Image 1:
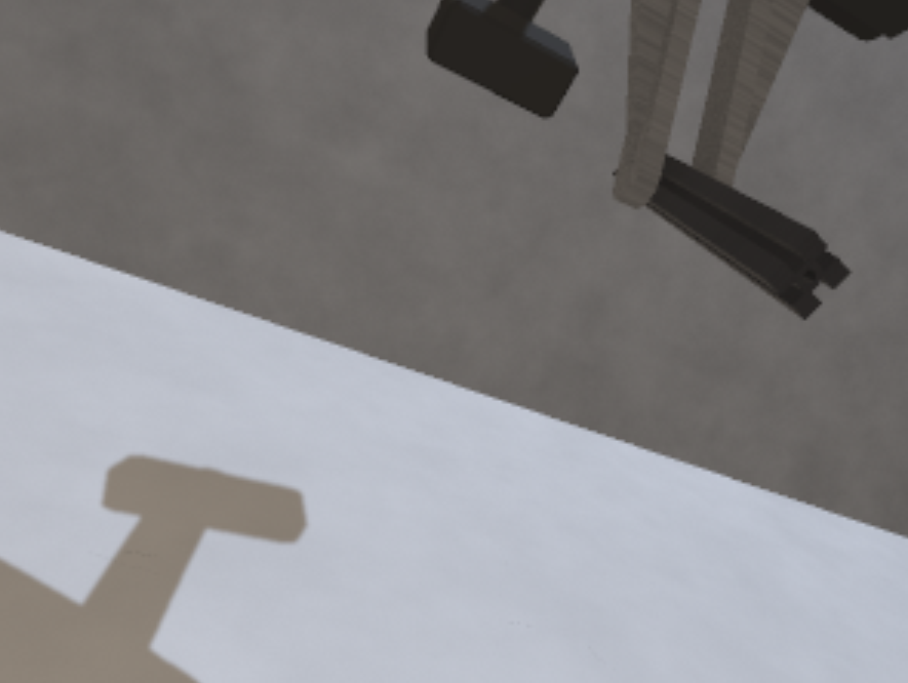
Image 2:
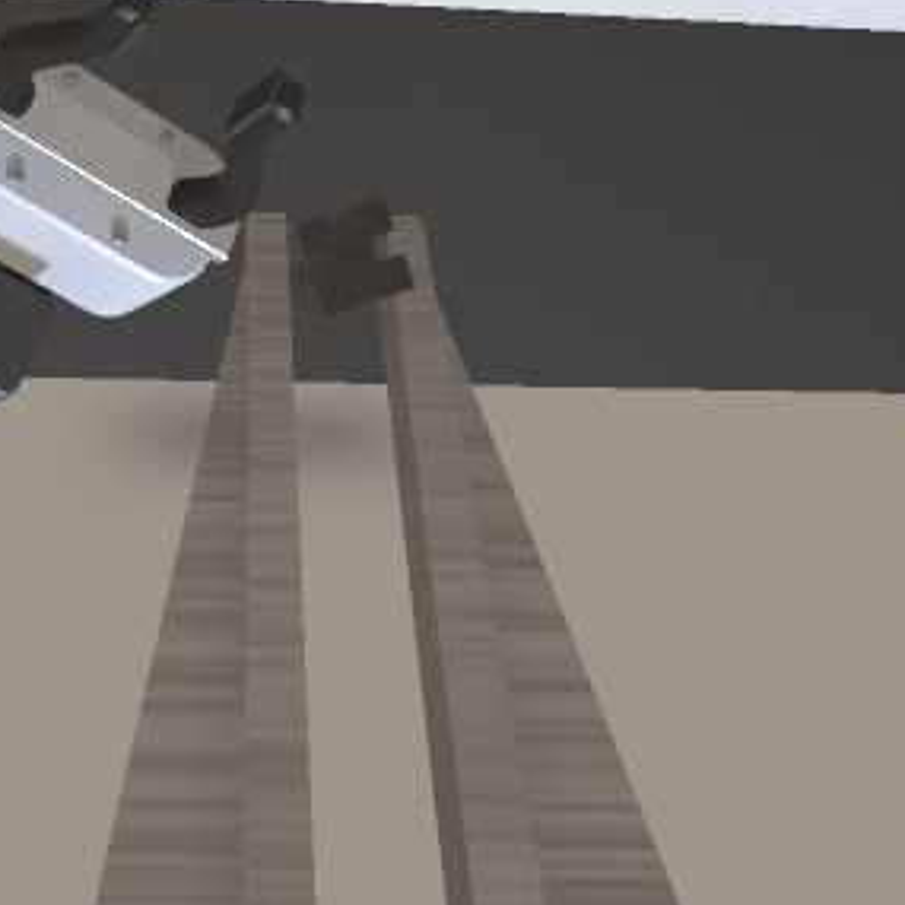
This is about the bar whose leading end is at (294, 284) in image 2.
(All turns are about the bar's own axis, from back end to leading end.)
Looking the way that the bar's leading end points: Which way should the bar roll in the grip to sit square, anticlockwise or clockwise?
Clockwise
